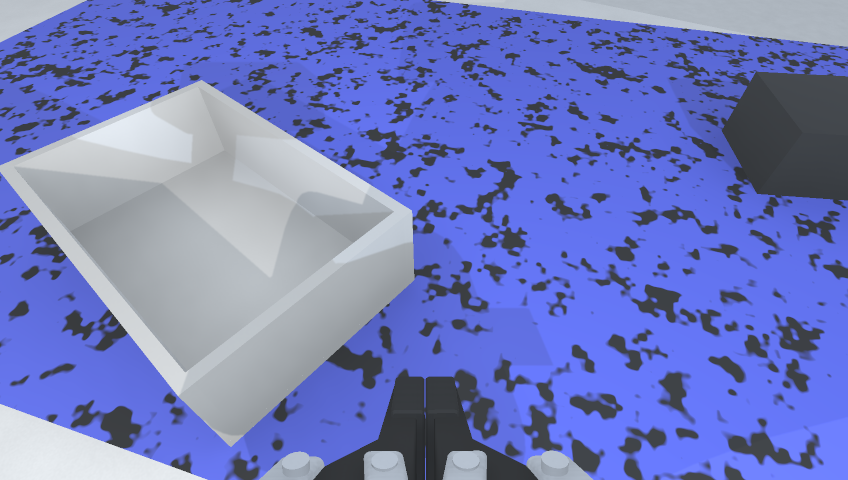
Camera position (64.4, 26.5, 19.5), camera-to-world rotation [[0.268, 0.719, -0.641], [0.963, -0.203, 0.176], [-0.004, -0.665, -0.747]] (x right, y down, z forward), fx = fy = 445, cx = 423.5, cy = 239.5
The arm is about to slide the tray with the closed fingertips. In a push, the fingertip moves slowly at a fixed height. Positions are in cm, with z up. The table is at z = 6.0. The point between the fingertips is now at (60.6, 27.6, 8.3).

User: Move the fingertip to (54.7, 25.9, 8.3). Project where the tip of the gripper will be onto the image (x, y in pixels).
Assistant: (326, 257)

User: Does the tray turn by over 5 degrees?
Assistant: Yes

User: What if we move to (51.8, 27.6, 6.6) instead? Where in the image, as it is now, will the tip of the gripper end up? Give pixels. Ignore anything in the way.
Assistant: (366, 221)
